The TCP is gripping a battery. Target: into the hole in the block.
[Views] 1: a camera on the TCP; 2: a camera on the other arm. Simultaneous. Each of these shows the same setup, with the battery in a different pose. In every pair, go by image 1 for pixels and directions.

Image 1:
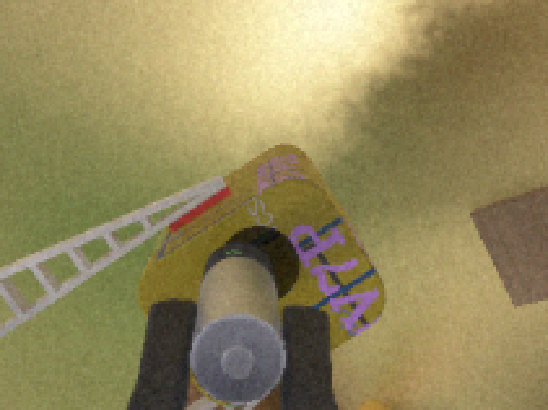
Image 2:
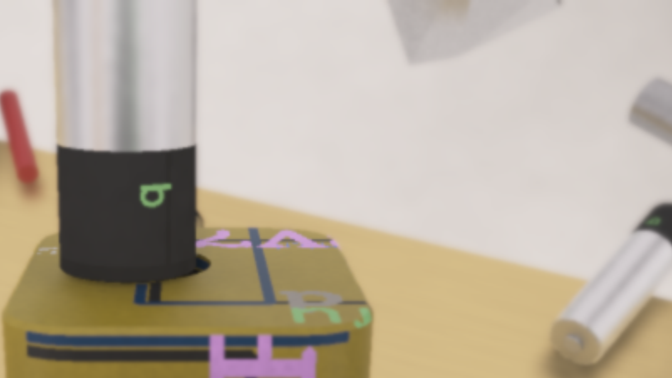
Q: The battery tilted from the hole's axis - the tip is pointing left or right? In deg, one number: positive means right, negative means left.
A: -1
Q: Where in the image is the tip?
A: (238, 276)

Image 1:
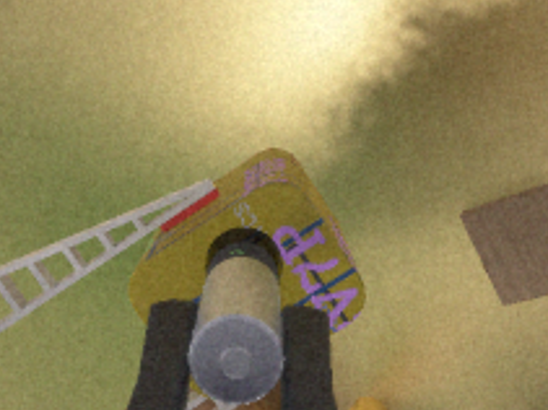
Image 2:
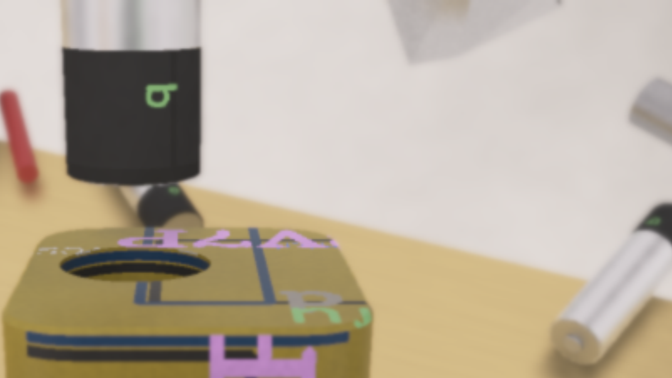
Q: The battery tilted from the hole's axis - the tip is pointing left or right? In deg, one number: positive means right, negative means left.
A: 0
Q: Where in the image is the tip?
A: (242, 276)

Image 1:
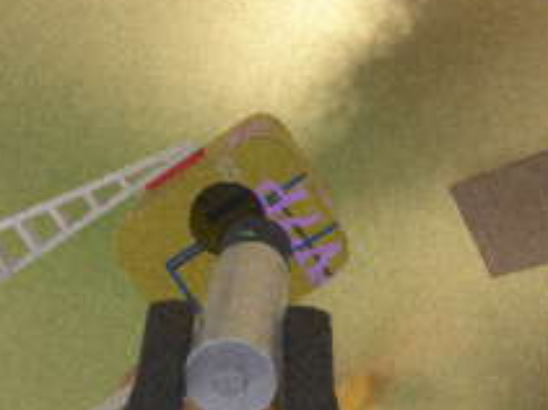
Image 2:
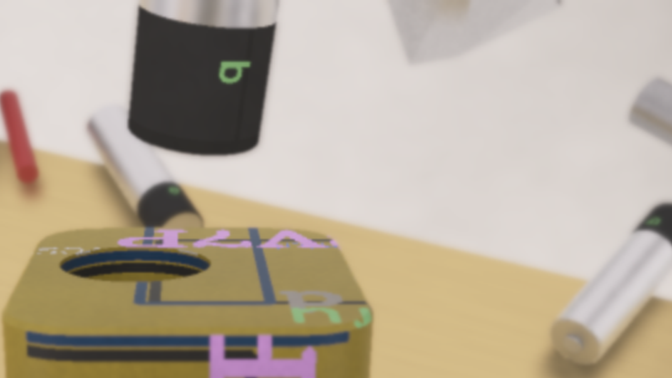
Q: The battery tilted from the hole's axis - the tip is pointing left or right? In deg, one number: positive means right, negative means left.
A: +4
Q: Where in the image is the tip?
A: (256, 248)

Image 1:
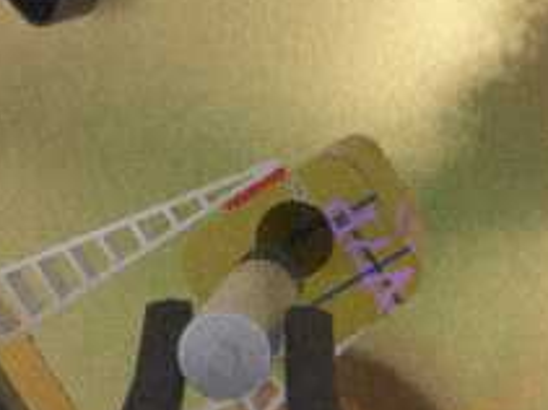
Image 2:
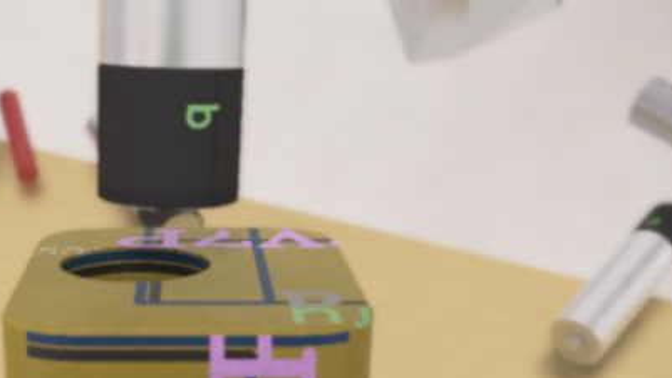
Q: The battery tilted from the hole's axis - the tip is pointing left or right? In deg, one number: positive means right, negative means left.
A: -3
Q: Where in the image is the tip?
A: (269, 280)
